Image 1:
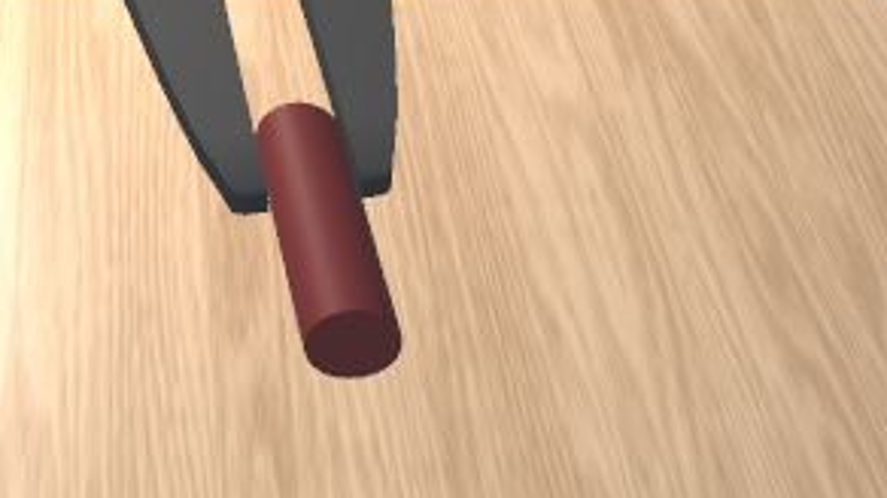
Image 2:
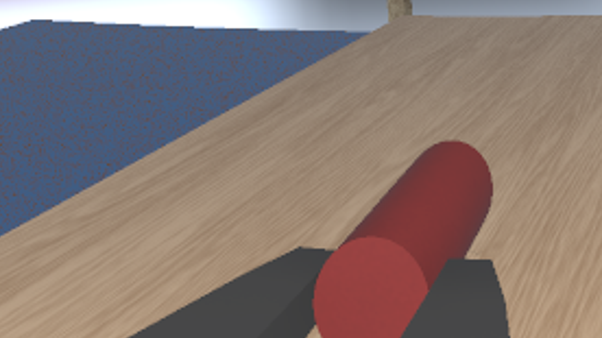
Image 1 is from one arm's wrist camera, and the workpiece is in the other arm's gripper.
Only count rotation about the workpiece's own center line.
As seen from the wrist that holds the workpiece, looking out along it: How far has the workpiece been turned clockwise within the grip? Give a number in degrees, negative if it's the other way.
21.4
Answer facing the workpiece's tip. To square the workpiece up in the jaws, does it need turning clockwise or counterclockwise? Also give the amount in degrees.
Clockwise, 21.4°
